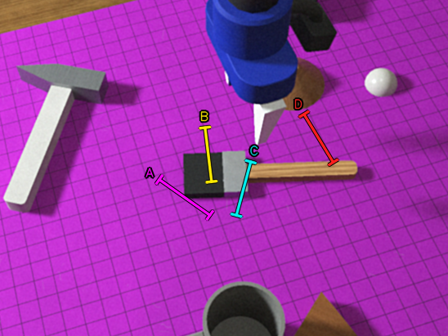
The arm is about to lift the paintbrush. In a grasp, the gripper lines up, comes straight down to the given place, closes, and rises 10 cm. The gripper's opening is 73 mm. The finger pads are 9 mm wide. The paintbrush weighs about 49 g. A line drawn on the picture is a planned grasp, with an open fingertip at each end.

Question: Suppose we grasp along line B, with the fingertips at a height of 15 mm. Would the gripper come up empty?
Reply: Yes
